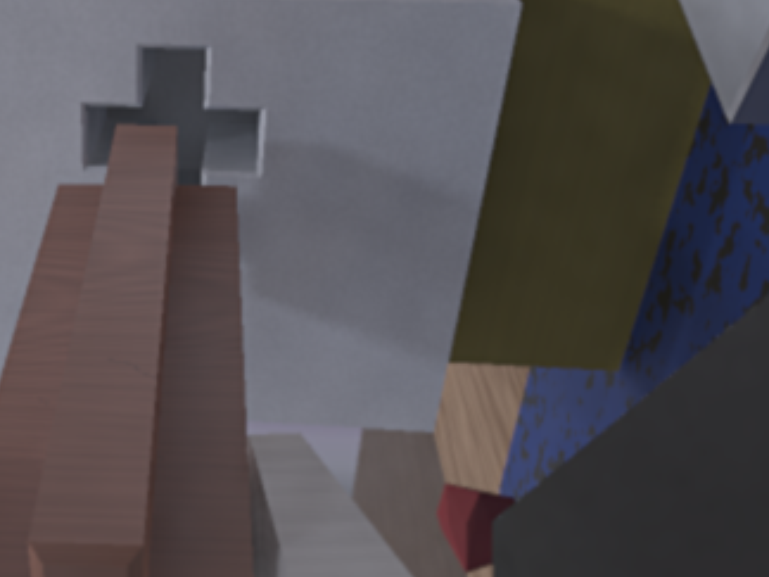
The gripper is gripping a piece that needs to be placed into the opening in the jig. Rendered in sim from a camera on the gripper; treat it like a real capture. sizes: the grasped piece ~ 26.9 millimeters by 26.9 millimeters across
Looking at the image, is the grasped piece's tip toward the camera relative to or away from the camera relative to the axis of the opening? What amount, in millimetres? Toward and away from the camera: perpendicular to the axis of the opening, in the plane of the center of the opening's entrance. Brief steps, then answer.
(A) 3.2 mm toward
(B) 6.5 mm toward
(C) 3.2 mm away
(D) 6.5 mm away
Leading end at [147, 209], opening at [172, 140]
Gap along the axis ≈ 14.1 mm
Pushed straight in, it lands at [155, 176]
Its miss has a component of 38.8 px away from the camera
Scale that way ≈ 6.0 px/mm
Offset = 38.8 / 6.0 = 6.5 mm
Answer: D
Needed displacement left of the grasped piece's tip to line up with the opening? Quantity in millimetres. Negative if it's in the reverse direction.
-1.2
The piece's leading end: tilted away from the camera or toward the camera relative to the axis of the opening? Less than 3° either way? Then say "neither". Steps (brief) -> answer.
Leading end at [147, 209]
50 mm back along its center line: [125, 388]
If it were straight, that would be at [106, 376]
The difference has a component of 6.9 px away from the camera
At about 7.34 px/mm, that's 6.9 / 7.34 = 0.9 mm
Its tail end leans asin(0.9 / 50) = 1° that way, so its leading end points toward the camera
Answer: neither
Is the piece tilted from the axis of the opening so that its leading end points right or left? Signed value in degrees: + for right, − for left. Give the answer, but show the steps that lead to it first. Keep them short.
Leading end at [147, 209]
50 mm back along its center line: [125, 388]
If it were straight, that would be at [106, 376]
The difference has a component of 21.8 px right
At about 8.65 px/mm, that's 21.8 / 8.65 = 2.5 mm
Its tail end leans asin(2.5 / 50) = 3° that way, so its leading end points left
Answer: -3
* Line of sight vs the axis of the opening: 19°
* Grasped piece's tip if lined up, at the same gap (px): [164, 171]
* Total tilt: 3°
